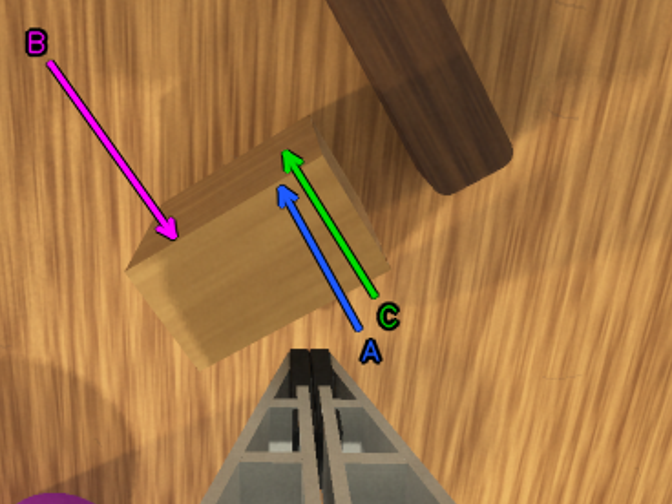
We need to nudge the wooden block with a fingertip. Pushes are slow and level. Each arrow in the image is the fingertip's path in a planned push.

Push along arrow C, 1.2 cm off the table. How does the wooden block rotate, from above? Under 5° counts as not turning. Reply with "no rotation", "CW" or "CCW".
CCW
